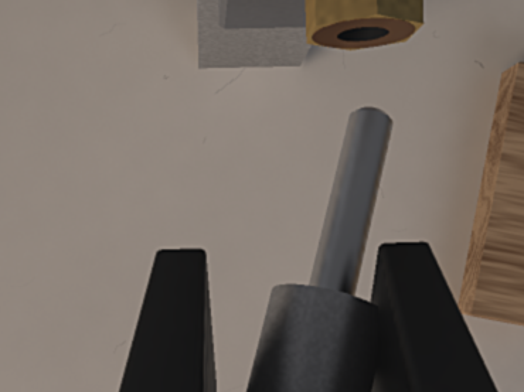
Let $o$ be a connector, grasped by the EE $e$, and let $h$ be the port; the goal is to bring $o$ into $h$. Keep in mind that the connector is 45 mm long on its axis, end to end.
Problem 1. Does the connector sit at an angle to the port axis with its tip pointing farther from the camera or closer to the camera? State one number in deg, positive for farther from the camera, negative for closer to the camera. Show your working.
If it were straight, the connector would be seen about 80° from end-on
It's seen about 62° from end-on
Its rear end leans 80 - 62 = 18° closer to the camera, so its tip points farther from the camera
So: 18
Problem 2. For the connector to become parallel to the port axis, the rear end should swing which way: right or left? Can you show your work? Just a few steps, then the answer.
Tip at (372, 114)
20 mm back along its center line: (323, 326)
If it were straight, that would be at (378, 335)
The difference has a component of 52.8 px left
At about 11.64 px/mm, that's 52.8 / 11.64 = 4.5 mm
Its rear end leans asin(4.5 / 20) = 13° that way, so its tip points right
So: right
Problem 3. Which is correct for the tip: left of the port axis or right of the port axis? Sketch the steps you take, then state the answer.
Tip at (372, 114), port at (362, 34)
Gap along the axis ≈ 7.6 mm
Pushed straight in, it lands at (369, 31)
Its miss has a component of 7.2 px right
Scale that way ≈ 11.22 px/mm
Offset = 7.2 / 11.22 = 0.6 mm
So: right
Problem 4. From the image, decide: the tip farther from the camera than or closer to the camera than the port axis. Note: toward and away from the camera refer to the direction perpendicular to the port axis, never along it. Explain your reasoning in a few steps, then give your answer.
Tip at (372, 114), port at (362, 34)
Gap along the axis ≈ 7.6 mm
Pushed straight in, it lands at (369, 31)
Its miss has a component of 2.4 px closer to the camera
Scale that way ≈ 3.15 px/mm
Offset = 2.4 / 3.15 = 0.8 mm
So: closer
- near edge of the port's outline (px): (362, 26)
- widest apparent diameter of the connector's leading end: 31 px
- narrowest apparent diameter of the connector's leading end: 15 px
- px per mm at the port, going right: 11.1
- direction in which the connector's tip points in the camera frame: [0.26, -0.93, 0.25]
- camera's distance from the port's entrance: 7.2 cm
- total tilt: 22 degrees
